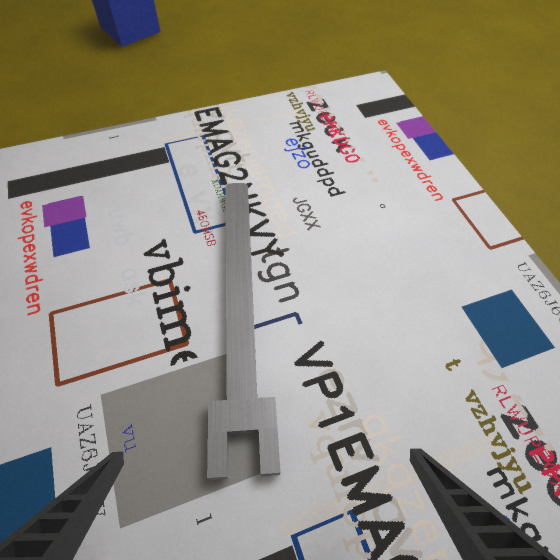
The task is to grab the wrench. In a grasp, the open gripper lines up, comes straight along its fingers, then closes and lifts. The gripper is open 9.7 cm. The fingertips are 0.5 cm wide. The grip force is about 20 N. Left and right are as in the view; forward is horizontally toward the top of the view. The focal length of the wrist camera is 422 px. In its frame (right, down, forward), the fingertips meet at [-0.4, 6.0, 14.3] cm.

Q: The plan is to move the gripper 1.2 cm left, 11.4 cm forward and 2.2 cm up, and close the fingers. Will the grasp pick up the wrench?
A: No.

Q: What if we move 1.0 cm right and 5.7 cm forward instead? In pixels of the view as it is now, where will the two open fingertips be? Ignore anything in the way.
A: [175, 308] and [411, 307]

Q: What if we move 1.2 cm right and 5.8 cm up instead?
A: [101, 417] and [537, 413]

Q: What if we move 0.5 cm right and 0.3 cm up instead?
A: [136, 456] and [426, 453]

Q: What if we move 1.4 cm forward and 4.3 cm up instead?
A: [87, 374] and [445, 372]

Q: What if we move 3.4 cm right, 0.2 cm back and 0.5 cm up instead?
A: [223, 462] and [517, 458]

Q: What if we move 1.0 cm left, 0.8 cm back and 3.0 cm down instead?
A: [116, 491] and [367, 488]

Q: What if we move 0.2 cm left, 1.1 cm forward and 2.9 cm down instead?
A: [145, 440] and [380, 438]
